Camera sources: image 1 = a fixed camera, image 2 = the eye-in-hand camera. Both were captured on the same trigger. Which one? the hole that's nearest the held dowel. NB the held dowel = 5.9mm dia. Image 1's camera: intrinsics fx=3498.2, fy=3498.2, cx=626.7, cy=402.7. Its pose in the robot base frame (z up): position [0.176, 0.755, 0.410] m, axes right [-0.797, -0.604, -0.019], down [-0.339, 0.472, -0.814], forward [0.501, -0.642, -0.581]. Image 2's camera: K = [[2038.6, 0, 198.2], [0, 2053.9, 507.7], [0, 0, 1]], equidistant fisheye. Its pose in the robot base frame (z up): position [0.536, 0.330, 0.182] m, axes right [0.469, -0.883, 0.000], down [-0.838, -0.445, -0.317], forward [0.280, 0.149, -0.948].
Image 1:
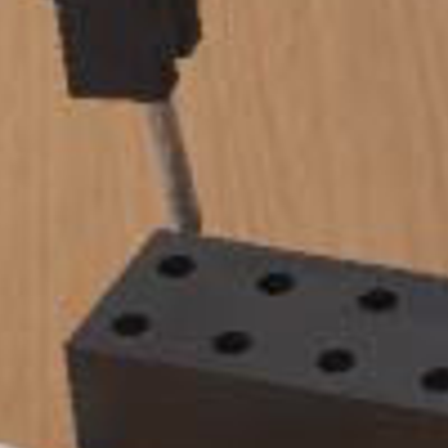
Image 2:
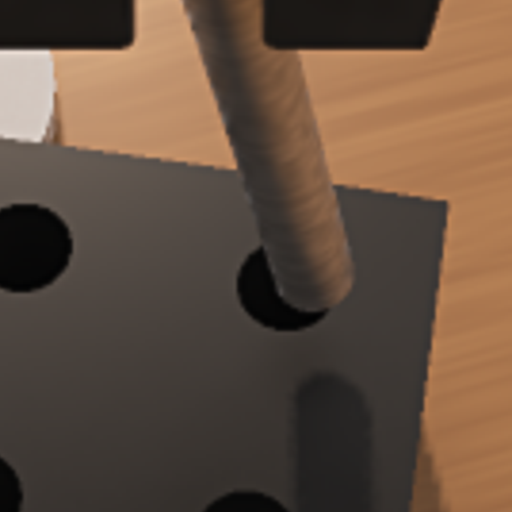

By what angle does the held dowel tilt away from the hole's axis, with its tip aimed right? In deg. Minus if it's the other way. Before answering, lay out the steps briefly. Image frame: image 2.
Tip at (315, 278)
30 mm back along its center line: (250, 57)
If it were straight, that would be at (340, 73)
The difference has a component of 91.3 px left
At about 16.18 px/mm, that's 91.3 / 16.18 = 5.6 mm
Its back end leans asin(5.6 / 30) = 11° that way, so its tip points right
So: 11
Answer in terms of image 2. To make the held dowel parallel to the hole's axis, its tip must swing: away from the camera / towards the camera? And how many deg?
away, 1°
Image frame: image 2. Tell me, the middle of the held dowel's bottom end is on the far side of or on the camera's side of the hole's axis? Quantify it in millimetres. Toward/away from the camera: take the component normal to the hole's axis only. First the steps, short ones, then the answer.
Image 2: tip at (315, 278), hole at (286, 285)
Image 1: tip at (190, 229), hole at (176, 266)
Let g be the gap along the axis, d the offset away from image 2's camera, and s the offset to the right in image 2
s ≈ 2.2 mm
In image 2 it looks 0.7 mm out along the axis: 0.42 g + 0.91 d - 0.01 s = 0.7
In image 1 it looks 6.9 mm out along the axis: 0.84 g + 0.23 d + 0.49 s = 6.9
Solving: g = 7.7 mm, d = -2.8 mm
So: camera's side, 2.8 mm
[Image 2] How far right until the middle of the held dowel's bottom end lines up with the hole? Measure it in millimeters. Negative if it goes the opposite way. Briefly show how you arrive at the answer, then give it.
Tip at (315, 278), hole at (286, 285)
Gap along the axis ≈ 7.7 mm
Pushed straight in, it lands at (310, 320)
Its miss has a component of 27.5 px right
Scale that way ≈ 12.71 px/mm
Offset = 27.5 / 12.71 = 2.2 mm
So: -2.2
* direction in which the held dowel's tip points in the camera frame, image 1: [0.09, 0.70, 0.71]
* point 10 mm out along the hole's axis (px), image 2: (291, 229)
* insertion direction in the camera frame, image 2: [0.00, 0.32, 0.95]
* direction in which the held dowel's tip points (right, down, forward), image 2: [0.18, 0.36, 0.92]
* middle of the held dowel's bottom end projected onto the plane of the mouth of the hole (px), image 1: (193, 262)
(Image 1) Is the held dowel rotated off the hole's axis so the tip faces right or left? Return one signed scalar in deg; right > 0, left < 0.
6
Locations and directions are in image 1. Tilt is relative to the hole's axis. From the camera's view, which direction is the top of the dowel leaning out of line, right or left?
Left
